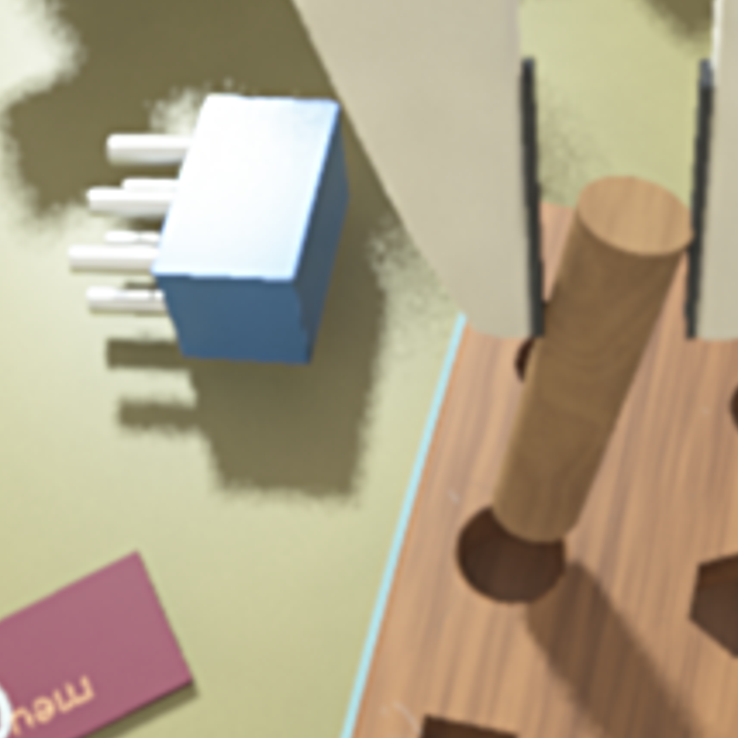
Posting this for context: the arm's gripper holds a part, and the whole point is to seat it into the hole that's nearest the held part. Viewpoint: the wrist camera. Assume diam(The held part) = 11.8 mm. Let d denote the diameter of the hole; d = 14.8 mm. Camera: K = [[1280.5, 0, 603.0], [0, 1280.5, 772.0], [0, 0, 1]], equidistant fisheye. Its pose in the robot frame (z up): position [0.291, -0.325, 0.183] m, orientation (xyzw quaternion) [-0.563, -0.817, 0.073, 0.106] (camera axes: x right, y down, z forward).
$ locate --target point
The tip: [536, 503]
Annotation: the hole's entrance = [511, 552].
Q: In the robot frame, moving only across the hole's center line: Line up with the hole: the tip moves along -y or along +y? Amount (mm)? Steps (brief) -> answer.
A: Move right ≈ -2.8 mm, along [-0.30, 0.95, 0.00]
Move farther from the camera ≈ -2.9 mm, along [-0.95, -0.30, 0.00]
y: -2.8 × 0.95 + -2.9 × -0.3 = -1.8 mm
=> 1.8 mm -y
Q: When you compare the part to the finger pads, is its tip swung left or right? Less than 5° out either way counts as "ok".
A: left
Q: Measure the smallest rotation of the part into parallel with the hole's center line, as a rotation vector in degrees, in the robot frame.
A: [4, 13, 0]
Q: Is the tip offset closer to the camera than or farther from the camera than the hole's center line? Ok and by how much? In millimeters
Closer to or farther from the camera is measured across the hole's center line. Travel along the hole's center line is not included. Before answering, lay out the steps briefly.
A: Tip at [536, 503], hole at [511, 552]
Gap along the axis ≈ 9.6 mm
Pushed straight in, it lands at [533, 534]
Its miss has a component of 19.3 px farther from the camera
Scale that way ≈ 6.76 px/mm
Offset = 19.3 / 6.76 = 2.9 mm
=> 2.9 mm farther
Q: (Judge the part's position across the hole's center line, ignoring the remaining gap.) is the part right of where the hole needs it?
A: yes
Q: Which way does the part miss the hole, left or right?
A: right
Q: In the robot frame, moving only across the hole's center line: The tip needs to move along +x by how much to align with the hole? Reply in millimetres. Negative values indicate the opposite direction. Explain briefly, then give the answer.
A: Move right ≈ -2.8 mm, along [-0.30, 0.95, 0.00]
Move farther from the camera ≈ -2.9 mm, along [-0.95, -0.30, 0.00]
x: -2.8 × -0.3 + -2.9 × -0.95 = 3.6 mm
=> 3.6
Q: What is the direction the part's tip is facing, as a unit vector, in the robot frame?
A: [0.22, -0.08, -0.97]
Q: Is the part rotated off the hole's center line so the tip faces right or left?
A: left
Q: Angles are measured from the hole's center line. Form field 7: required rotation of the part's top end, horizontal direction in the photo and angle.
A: Left, 8°
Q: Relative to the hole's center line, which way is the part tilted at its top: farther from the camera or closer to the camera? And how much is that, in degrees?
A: 11° farther
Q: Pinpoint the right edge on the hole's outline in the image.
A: [566, 556]
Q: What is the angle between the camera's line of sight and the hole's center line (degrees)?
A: 24
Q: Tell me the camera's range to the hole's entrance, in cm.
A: 17.2 cm
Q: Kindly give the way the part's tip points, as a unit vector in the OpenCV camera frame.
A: [-0.23, 0.40, 0.88]
